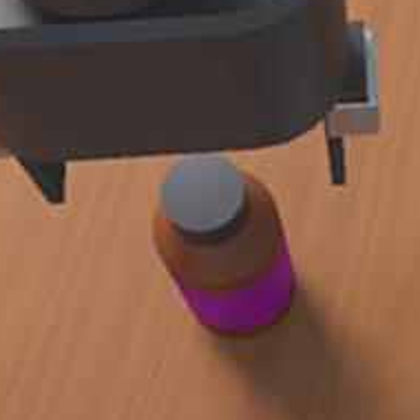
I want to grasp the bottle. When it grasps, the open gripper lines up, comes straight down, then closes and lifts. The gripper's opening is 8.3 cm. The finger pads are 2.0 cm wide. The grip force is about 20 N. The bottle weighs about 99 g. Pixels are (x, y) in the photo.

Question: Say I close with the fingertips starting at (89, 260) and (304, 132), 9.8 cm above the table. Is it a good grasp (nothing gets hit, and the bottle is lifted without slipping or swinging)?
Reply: Yes
